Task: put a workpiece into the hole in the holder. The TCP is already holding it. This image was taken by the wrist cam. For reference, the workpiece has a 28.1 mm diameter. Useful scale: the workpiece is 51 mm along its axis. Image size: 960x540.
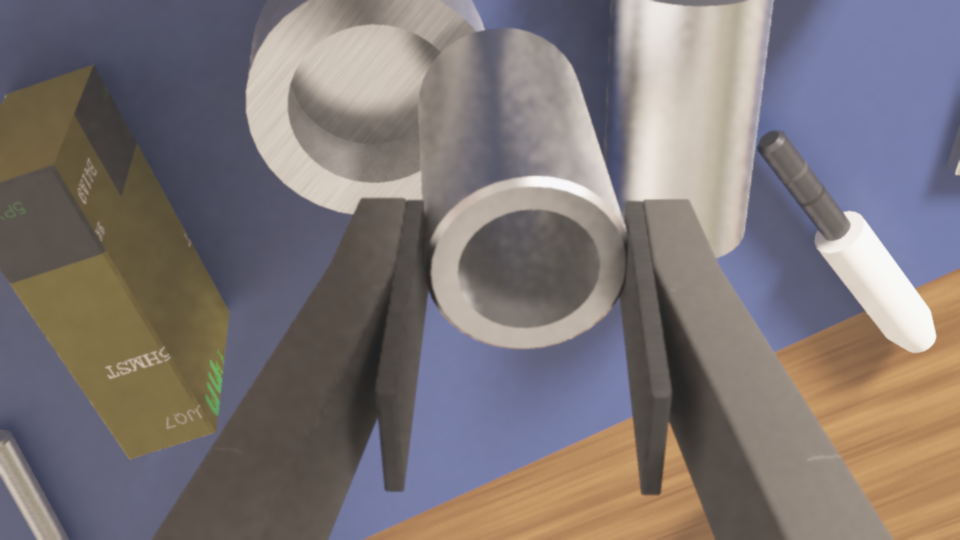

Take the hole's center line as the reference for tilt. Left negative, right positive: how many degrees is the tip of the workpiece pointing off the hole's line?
3°
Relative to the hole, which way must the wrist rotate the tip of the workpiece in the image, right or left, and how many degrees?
Left, 3 degrees
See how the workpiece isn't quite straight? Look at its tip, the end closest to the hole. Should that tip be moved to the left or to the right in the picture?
Left
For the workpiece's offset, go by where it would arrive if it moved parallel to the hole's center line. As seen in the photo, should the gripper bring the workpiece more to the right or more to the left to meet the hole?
It should bring it more to the left.
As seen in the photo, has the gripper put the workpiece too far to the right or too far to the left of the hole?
It has put it too far to the right.
